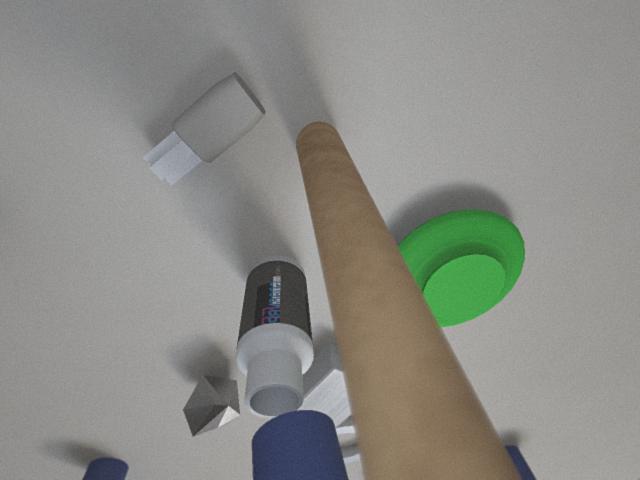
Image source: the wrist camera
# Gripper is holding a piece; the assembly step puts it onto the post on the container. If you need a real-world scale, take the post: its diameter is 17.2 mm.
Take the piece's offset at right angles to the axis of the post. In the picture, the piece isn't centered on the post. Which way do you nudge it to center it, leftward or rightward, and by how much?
Leftward, 5.5 mm

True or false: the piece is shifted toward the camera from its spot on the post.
False

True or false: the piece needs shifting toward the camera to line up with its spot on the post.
True

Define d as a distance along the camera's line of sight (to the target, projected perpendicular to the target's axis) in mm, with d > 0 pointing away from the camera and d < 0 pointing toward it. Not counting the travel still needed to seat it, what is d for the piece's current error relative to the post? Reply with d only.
3.1

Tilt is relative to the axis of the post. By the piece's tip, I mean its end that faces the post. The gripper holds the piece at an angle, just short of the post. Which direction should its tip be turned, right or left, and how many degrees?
Right, 7 degrees

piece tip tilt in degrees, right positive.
-7
